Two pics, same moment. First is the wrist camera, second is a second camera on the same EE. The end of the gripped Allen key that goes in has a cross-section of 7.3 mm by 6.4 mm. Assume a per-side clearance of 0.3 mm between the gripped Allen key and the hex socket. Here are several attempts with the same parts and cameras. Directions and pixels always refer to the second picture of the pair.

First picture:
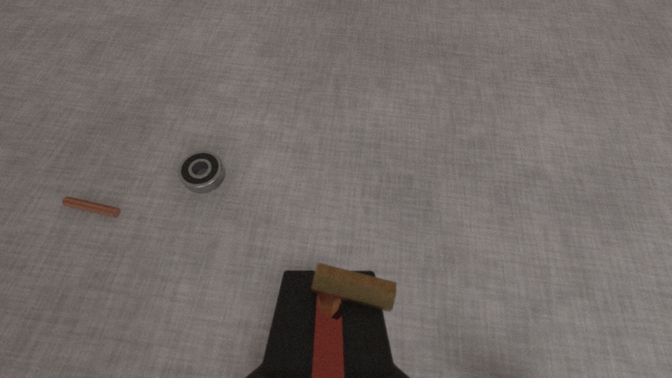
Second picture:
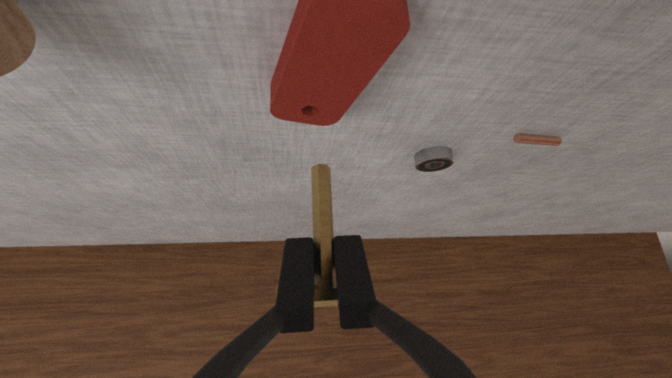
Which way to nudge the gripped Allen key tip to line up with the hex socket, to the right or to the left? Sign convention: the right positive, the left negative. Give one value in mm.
-3.3

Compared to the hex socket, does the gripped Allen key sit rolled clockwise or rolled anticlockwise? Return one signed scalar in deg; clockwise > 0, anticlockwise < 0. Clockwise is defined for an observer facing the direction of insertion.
-7

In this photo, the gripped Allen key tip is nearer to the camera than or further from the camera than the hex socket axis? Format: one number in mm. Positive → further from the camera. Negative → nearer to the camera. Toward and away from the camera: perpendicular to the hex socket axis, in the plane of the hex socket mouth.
-2.0
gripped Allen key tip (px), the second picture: (320, 167)
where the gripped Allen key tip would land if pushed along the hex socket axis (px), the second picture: (318, 108)
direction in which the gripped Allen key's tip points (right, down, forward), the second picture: [-0.05, -0.95, 0.31]

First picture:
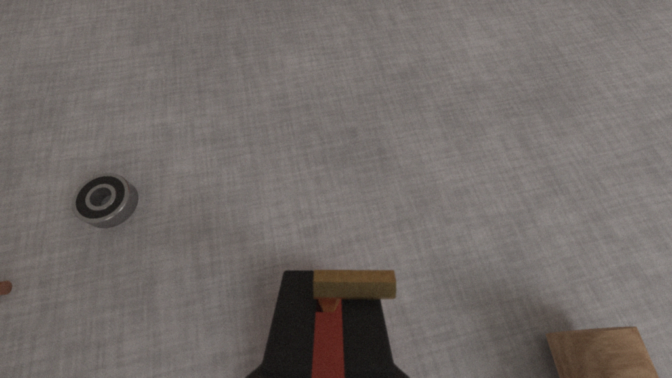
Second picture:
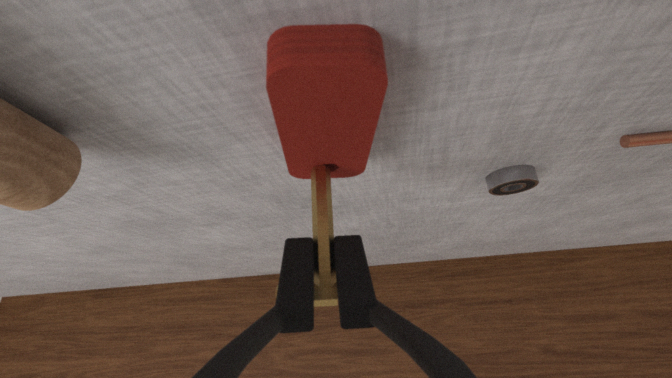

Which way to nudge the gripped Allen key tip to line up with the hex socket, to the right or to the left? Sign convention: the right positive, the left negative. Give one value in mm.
3.3

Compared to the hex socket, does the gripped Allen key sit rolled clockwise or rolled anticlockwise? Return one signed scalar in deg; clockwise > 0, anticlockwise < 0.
0

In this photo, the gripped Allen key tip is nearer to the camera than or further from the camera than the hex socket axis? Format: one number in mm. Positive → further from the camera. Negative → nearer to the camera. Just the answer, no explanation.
-0.3
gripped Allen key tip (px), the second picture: (320, 168)
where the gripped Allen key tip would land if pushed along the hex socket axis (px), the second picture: (320, 167)
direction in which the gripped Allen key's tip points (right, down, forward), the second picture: [-0.06, -0.93, 0.36]

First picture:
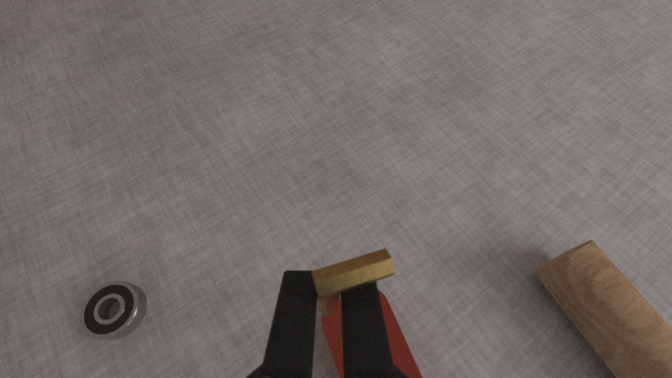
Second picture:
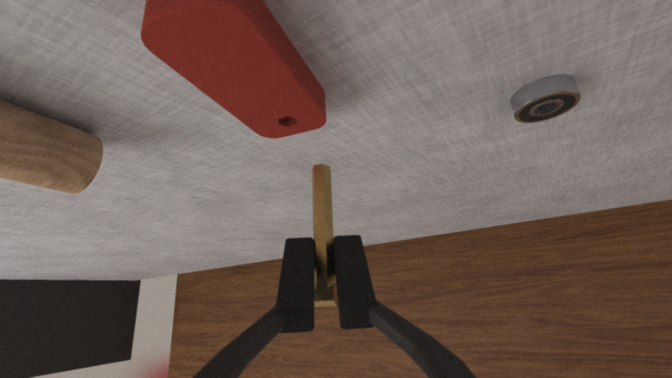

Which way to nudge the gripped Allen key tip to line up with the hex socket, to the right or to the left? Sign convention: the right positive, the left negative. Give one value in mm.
-11.7

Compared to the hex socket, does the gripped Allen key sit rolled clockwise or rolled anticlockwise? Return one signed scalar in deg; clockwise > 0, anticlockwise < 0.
4

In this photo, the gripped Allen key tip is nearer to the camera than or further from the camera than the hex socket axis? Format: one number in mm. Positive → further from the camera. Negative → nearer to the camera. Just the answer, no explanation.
2.2
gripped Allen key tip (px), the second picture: (320, 167)
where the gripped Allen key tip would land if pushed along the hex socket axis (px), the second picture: (318, 124)
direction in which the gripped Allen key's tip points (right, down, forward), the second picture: [-0.05, -0.95, 0.31]

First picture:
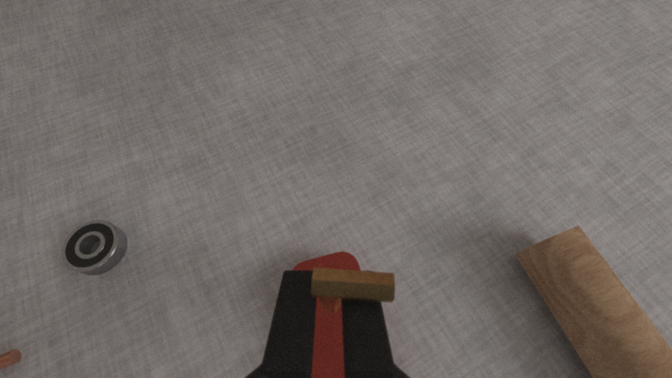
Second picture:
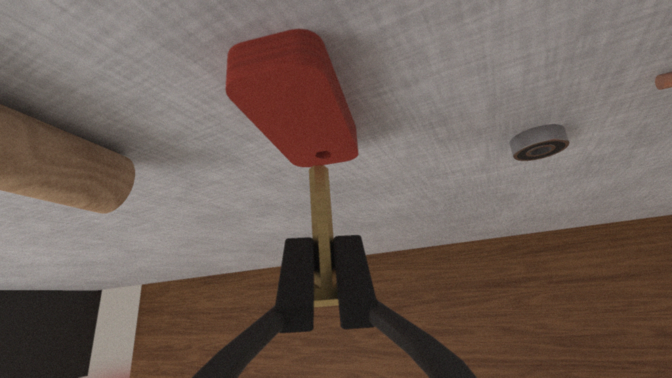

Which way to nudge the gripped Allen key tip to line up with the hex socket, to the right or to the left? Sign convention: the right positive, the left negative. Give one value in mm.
2.4

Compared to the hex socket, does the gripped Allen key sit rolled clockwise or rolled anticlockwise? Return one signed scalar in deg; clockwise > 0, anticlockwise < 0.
19

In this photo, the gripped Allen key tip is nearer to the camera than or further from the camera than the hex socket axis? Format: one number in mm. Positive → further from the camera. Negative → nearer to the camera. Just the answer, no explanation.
-10.5
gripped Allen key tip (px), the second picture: (318, 167)
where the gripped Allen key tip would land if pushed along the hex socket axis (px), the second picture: (317, 143)
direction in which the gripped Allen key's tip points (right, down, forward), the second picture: [-0.08, -0.94, 0.34]

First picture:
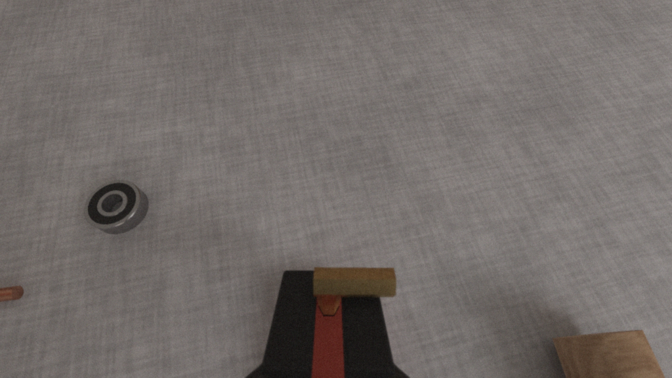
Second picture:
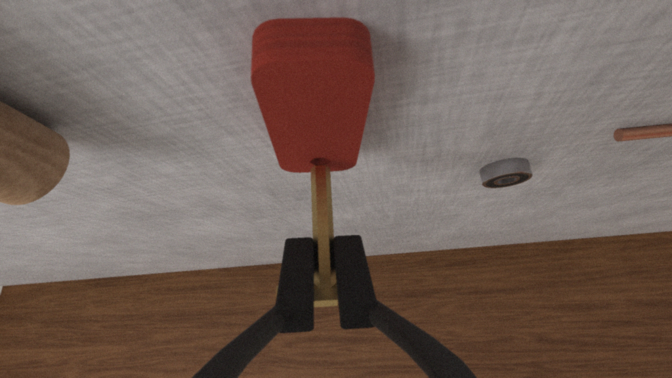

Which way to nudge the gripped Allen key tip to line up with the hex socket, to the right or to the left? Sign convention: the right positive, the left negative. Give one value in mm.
0.0

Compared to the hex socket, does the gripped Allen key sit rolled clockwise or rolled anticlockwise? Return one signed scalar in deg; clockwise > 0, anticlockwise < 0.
0

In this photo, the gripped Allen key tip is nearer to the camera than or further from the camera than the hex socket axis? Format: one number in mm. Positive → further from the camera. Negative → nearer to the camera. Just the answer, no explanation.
0.0
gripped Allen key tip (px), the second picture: (320, 167)
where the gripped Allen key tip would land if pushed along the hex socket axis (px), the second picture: (320, 161)
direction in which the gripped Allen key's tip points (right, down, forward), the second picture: [-0.06, -0.94, 0.33]
